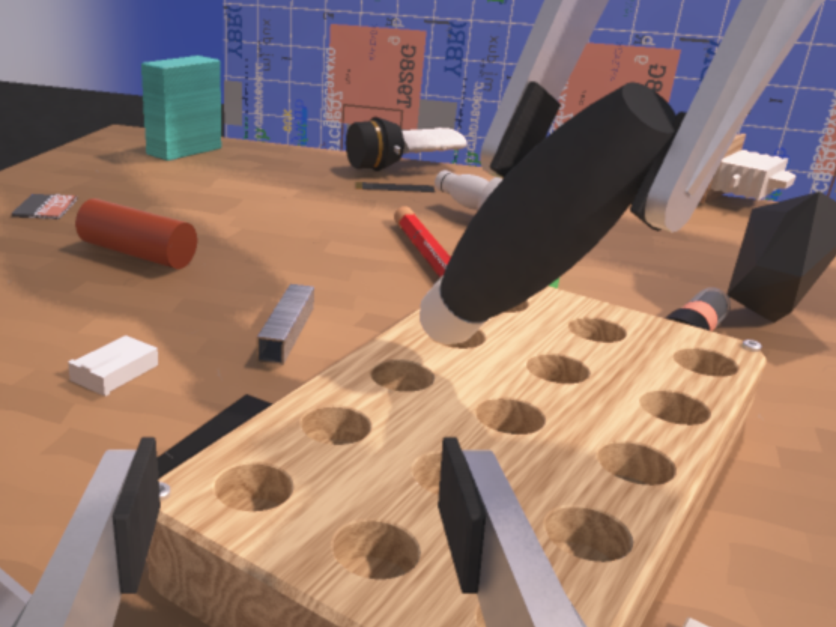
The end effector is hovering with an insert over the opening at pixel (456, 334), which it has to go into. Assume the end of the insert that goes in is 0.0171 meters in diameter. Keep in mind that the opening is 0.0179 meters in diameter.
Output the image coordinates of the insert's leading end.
(440, 324)
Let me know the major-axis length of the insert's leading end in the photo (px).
47
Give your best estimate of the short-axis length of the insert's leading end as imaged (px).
32
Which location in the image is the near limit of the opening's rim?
(454, 347)
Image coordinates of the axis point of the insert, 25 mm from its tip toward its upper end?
(489, 273)
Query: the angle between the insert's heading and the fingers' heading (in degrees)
44.2
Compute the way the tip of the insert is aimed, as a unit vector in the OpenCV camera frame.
[-0.38, 0.50, 0.78]
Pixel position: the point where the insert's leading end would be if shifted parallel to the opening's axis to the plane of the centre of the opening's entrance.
(434, 367)
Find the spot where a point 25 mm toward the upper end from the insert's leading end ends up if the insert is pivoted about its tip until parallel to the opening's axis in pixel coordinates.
(450, 240)
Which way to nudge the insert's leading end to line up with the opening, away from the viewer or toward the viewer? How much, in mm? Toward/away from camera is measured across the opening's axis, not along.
23 mm away
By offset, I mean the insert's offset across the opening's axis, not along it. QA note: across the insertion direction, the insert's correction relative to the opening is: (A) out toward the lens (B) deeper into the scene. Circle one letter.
B
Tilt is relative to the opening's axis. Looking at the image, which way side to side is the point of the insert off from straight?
Left
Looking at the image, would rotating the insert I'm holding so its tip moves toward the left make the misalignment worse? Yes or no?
Yes
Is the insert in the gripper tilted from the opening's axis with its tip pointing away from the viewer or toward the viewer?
away
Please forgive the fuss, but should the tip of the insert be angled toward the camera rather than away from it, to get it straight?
Yes
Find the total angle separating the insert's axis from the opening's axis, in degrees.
34.9
